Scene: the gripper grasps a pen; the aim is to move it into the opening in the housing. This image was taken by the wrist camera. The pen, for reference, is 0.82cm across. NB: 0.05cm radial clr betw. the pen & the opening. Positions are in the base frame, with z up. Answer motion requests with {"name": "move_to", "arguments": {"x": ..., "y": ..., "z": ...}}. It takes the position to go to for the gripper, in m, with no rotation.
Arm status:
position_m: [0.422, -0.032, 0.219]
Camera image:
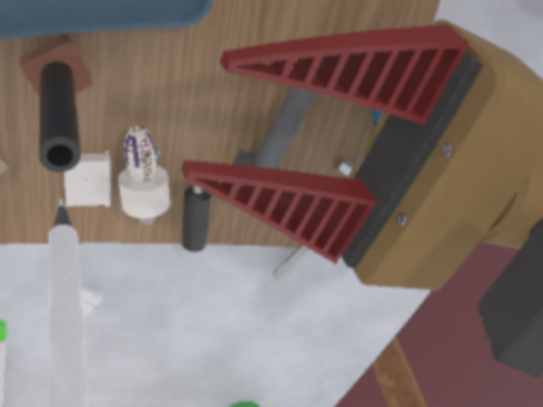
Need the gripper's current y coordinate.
-0.032 m
